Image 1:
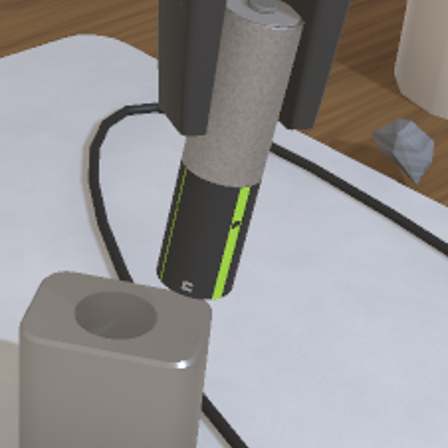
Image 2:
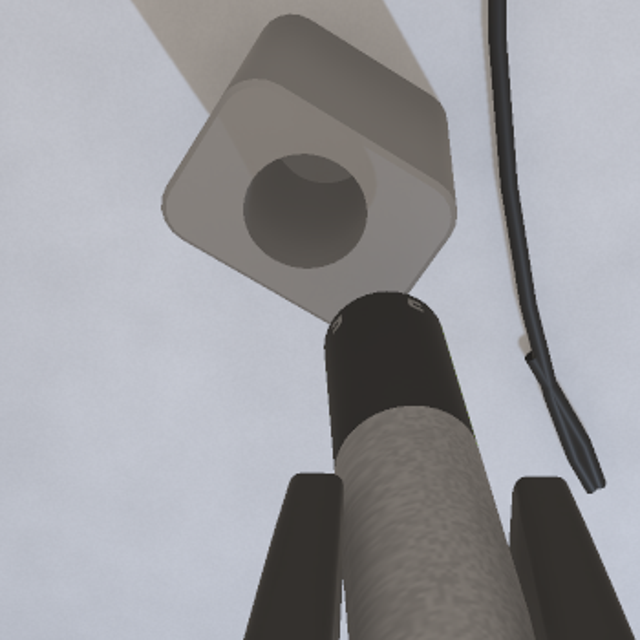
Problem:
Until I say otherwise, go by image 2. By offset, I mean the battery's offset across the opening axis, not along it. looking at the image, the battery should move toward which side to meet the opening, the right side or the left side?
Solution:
the left side
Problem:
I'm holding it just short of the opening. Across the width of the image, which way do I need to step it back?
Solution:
To the left.
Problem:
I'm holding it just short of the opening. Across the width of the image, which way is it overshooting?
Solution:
To the right.
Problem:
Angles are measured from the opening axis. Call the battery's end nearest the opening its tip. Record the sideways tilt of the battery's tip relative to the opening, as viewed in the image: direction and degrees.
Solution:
Left, 7.3°
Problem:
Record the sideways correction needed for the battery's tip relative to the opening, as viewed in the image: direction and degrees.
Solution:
Right, 7.3°
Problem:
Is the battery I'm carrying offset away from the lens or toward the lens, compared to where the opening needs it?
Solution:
It's offset away from the lens.
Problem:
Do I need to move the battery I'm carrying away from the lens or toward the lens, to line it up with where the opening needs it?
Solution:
I need to move it toward the lens.
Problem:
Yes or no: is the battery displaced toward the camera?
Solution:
No
